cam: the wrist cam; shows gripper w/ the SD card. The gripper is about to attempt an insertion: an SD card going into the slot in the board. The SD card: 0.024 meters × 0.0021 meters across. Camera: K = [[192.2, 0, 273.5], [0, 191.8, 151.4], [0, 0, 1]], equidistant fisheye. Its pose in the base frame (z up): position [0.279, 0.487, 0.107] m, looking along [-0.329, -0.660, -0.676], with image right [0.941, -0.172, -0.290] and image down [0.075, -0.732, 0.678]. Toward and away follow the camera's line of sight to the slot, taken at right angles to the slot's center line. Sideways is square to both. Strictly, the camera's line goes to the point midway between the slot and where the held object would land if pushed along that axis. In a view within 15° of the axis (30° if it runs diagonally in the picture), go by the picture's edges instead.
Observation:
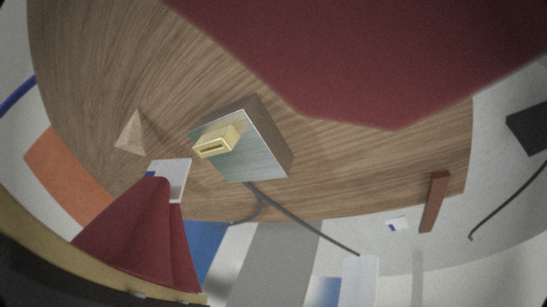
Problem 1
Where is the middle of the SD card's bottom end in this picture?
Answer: (171, 160)
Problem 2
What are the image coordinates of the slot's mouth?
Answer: (209, 149)
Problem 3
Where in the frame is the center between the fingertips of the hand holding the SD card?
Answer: (161, 187)
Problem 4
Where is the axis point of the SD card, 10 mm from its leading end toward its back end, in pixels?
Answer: (166, 171)
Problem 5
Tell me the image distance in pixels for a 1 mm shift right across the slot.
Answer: 1.5
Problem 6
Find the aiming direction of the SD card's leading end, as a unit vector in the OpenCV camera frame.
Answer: [-0.18, -0.52, 0.84]
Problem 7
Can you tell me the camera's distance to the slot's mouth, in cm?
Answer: 12.9 cm
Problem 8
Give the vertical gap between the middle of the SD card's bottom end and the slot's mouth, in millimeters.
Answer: 26
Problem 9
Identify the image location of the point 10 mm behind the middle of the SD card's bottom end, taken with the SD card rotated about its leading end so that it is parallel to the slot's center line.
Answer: (161, 173)
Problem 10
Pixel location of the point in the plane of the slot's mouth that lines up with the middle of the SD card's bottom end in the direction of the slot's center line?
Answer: (195, 131)
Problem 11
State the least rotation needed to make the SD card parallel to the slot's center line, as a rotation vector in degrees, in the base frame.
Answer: [8, -29, 0]
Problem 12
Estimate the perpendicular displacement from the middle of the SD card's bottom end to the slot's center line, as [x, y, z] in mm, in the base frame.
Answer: [5.4, -14.4, 0.0]
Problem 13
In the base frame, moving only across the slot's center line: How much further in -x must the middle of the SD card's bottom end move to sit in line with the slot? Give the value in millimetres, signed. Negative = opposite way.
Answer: -5
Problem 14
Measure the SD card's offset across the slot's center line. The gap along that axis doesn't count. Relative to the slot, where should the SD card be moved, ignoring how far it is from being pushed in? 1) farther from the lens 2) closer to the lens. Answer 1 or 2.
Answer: 1
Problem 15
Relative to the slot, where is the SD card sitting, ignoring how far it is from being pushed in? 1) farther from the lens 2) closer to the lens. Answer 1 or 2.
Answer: 2
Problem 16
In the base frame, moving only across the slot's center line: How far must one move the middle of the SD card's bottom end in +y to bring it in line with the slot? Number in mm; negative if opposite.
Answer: -14
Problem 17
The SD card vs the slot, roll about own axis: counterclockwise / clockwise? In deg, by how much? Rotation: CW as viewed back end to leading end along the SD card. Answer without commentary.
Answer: 31° clockwise
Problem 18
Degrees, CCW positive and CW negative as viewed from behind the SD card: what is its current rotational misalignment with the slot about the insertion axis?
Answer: -31°
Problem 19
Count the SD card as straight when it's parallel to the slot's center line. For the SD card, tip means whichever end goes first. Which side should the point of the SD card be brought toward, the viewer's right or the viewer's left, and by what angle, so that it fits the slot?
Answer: The viewer's right, 11°
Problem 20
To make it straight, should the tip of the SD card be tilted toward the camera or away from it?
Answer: The tip should be tilted 28° toward the camera.
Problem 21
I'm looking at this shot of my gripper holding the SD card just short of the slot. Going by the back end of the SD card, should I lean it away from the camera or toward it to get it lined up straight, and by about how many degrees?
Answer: Away from the camera, 28°
